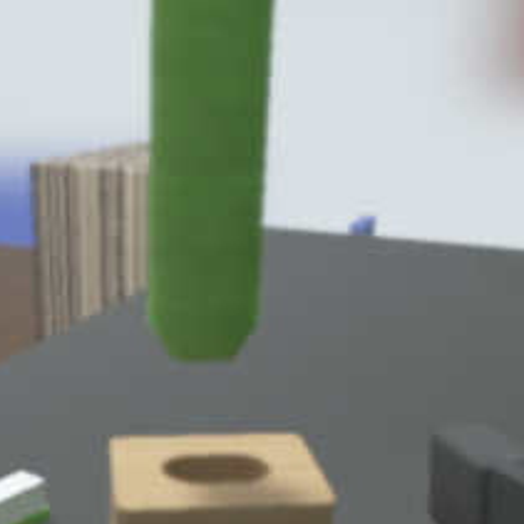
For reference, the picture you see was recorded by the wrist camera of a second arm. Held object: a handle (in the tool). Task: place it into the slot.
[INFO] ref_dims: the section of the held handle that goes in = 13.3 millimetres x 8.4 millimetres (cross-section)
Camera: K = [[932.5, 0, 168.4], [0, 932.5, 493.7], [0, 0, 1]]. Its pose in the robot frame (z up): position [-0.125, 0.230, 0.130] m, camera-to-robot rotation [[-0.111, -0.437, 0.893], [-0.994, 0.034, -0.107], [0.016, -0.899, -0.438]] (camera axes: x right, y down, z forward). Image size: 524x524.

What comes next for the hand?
Move the handle 0.0022 m right and 0.0012 m farther from the camera. Then slide it straight in.
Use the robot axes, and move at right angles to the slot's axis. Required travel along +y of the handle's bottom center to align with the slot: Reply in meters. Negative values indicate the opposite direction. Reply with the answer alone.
-0.0024
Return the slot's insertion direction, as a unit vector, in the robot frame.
[0.00, 0.00, -1.00]
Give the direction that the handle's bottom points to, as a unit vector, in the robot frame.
[-0.03, 0.00, -1.00]
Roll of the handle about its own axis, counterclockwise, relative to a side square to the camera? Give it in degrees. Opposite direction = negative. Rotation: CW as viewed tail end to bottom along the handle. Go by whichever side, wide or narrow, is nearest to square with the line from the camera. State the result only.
8
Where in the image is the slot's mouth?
[215, 468]
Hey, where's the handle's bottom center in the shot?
[202, 356]
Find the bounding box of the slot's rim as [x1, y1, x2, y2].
[161, 453, 270, 484]
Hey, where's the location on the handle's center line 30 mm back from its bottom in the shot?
[210, 88]
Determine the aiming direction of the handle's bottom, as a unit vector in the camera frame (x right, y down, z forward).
[-0.01, 0.91, 0.41]
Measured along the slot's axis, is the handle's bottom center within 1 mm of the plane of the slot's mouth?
no
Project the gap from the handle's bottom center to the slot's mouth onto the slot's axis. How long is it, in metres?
0.0154 m
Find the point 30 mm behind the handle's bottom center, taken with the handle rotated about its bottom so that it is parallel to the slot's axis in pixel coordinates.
[211, 88]
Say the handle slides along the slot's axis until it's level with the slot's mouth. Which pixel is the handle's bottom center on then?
[198, 471]
